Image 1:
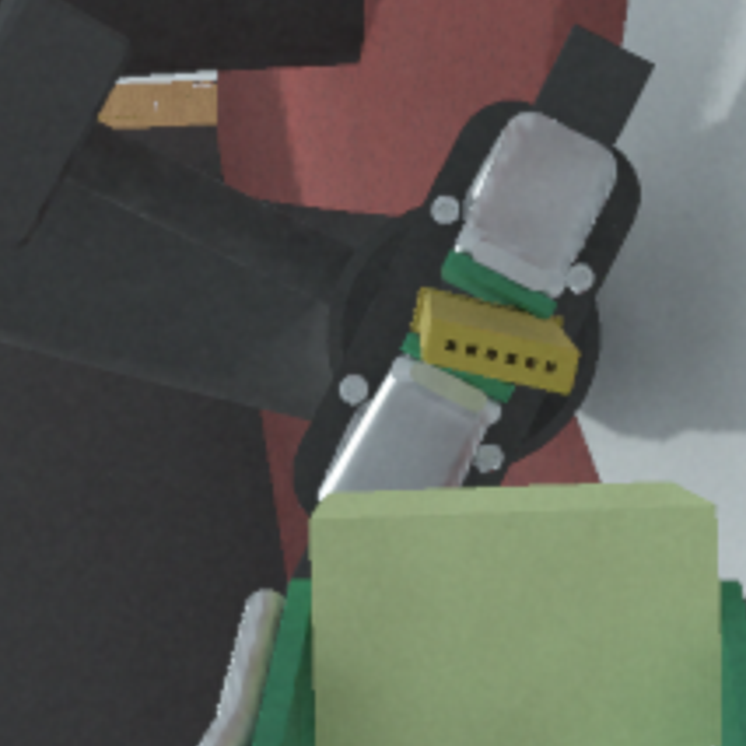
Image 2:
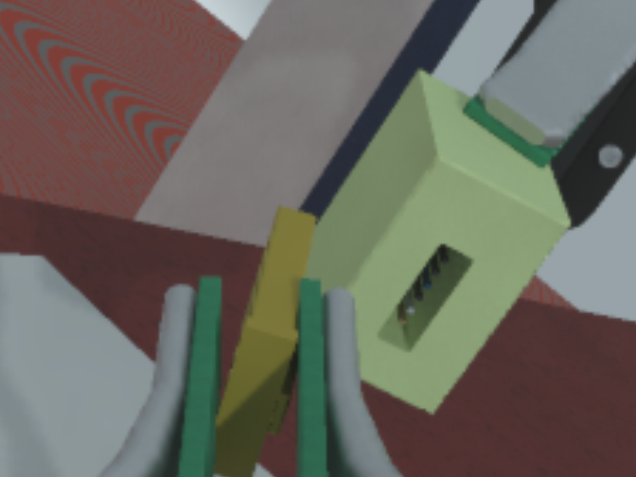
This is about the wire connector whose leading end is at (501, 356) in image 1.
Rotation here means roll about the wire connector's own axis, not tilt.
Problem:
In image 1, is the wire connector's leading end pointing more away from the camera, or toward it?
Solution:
toward
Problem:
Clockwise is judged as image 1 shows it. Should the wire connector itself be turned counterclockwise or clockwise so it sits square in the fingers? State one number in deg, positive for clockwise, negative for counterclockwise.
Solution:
15
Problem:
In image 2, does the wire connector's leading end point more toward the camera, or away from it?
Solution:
away
